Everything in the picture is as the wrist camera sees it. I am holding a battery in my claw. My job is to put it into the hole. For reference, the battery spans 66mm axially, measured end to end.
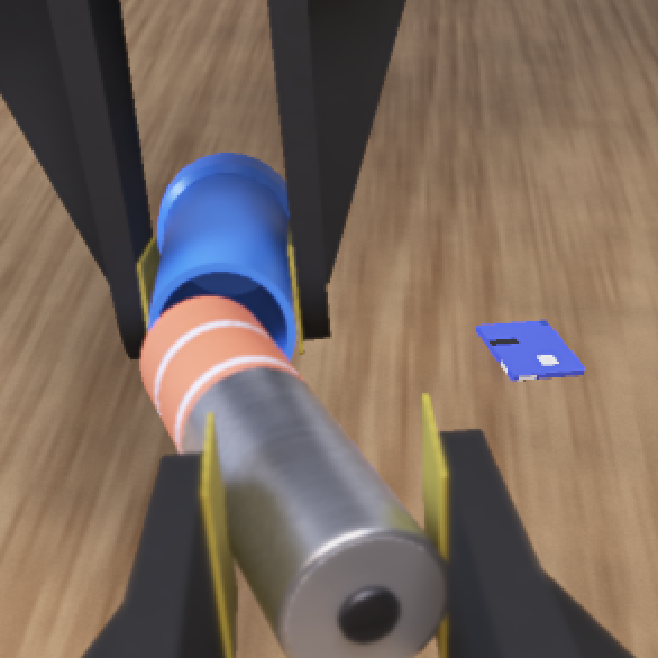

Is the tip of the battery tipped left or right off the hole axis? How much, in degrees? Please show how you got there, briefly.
Tip at (203,359)
50 mm back along its center line: (318,535)
If it were straight, that would be at (185,567)
The difference has a component of 129.4 px right
At about 9.27 px/mm, that's 129.4 / 9.27 = 14.0 mm
Its tail end leans asin(14.0 / 50) = 16° that way, so its tip points left
Final answer: Left, 16 deg

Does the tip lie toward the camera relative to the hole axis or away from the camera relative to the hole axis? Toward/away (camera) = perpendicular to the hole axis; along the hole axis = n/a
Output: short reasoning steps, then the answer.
Tip at (203,359), hole at (222,335)
Gap along the axis ≈ 10.3 mm
Pushed straight in, it lands at (206,328)
Its miss has a component of 5.5 px toward the camera
Scale that way ≈ 6.35 px/mm
Offset = 5.5 / 6.35 = 0.9 mm
Final answer: Toward

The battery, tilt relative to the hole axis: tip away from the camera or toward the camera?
Away

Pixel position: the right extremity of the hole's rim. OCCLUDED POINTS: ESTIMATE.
(287,340)

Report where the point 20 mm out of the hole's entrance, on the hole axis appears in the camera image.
(218,399)

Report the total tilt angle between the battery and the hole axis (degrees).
17 deg
